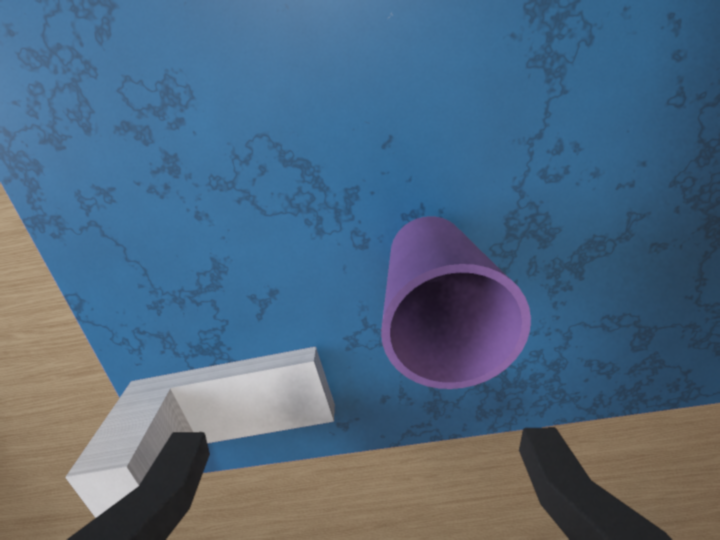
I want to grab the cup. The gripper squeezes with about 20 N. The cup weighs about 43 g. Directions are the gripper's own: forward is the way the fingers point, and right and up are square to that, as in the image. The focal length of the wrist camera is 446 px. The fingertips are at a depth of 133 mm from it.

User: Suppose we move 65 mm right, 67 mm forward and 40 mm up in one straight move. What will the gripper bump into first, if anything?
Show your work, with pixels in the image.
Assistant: Path of the gripper's tip: (364, 441) to (526, 230)
Height above the table: 137 mm to 70 mm
Nothing is in the way.
Answer: Nothing

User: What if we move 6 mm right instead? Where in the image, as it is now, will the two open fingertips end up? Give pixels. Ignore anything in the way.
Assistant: (226, 443) and (539, 439)

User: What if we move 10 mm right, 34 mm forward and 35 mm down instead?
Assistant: (271, 439) and (503, 436)

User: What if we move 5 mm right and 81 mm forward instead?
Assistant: (272, 304) and (474, 301)

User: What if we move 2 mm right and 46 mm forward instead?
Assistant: (249, 349) and (487, 346)
